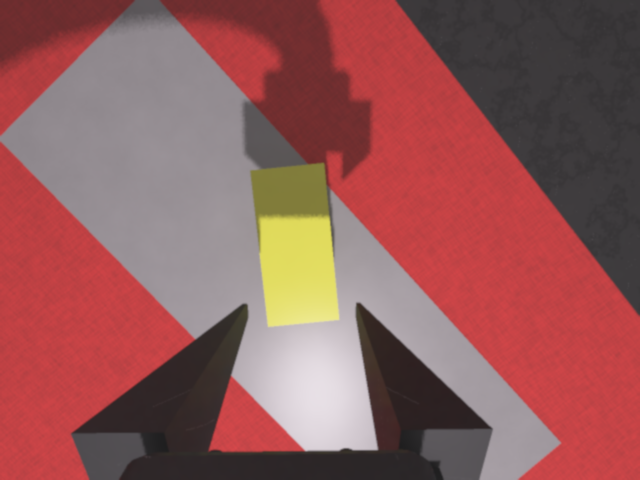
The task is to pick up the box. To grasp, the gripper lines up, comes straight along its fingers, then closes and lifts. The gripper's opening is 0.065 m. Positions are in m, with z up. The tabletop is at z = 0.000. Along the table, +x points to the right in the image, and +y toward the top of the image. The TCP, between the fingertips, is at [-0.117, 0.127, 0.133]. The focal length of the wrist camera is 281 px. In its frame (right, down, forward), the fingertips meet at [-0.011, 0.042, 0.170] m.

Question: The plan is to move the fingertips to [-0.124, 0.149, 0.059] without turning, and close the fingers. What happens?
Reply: It's held firmly, and lifts cleanly.

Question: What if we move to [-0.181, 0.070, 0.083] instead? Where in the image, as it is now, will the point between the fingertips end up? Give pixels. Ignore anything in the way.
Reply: [225, 359]

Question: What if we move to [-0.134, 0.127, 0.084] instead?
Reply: [283, 289]
